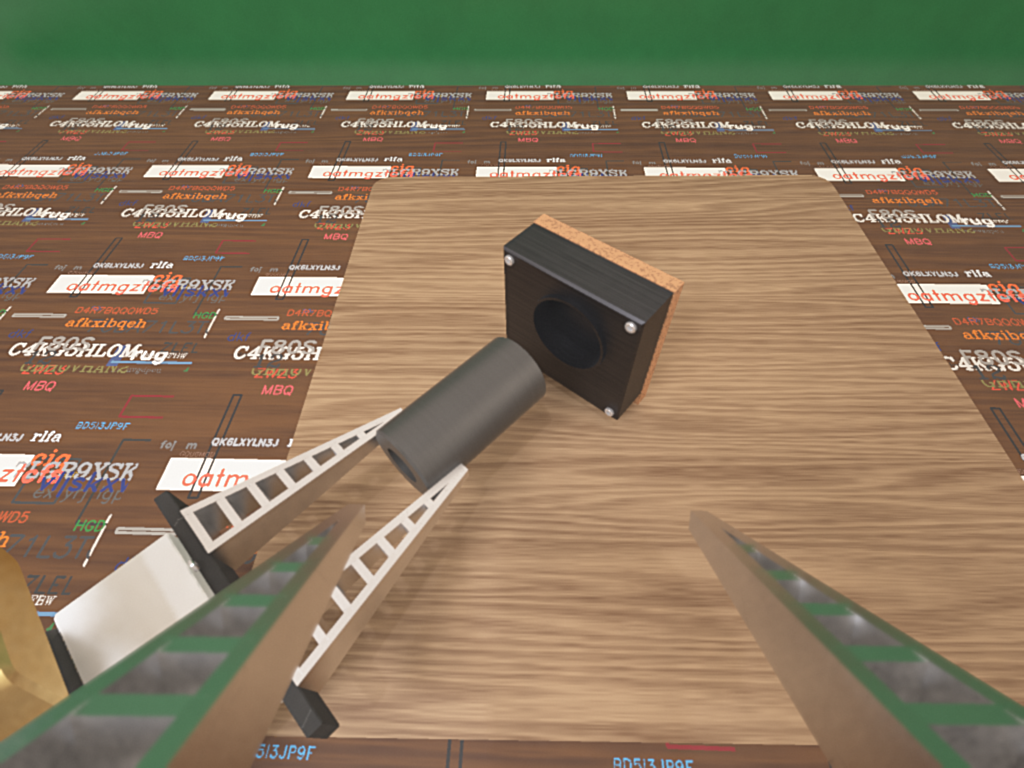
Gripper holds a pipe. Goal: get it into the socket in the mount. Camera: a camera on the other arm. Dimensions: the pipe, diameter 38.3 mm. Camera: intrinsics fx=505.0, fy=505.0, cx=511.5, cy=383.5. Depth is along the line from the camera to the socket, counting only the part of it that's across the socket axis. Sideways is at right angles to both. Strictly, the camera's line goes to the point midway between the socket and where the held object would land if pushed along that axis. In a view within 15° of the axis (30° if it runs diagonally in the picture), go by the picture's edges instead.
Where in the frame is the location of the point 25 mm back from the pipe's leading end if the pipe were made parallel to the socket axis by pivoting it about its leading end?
(484, 399)
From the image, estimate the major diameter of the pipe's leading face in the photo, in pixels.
76
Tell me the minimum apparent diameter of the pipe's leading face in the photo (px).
33
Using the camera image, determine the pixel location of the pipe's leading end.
(517, 368)
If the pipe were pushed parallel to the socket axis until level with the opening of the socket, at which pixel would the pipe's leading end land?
(557, 331)
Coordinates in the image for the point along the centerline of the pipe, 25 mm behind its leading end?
(481, 398)
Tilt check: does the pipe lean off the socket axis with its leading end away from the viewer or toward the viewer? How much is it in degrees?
2° toward
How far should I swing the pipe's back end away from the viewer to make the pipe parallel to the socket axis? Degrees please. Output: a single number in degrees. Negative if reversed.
-2
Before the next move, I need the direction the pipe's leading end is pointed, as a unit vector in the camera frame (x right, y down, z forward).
[0.70, -0.59, 0.41]
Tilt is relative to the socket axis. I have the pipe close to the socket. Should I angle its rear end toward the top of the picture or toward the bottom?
Bottom
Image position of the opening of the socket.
(565, 335)
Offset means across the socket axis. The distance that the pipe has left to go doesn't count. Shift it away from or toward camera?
Toward
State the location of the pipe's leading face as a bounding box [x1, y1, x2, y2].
[491, 336, 546, 398]
